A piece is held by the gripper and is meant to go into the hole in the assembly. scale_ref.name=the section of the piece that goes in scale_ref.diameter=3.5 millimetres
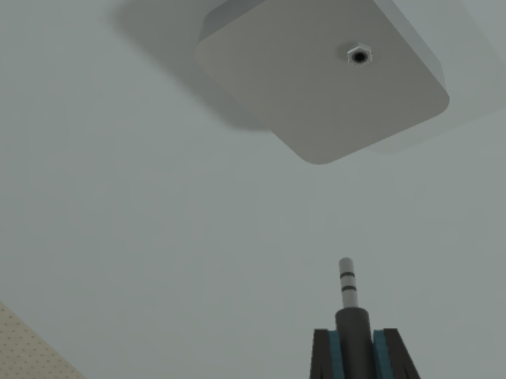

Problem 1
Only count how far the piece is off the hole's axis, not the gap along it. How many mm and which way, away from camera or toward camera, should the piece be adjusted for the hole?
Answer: 9 mm away from the camera.
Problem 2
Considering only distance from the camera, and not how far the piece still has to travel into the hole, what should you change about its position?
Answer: Move it farther from the camera
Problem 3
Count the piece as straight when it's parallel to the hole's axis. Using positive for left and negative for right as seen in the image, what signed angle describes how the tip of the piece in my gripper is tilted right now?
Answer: 4°
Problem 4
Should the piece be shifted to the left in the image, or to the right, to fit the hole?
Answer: It should be shifted to the right.
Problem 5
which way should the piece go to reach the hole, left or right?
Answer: right
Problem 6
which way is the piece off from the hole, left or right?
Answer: left
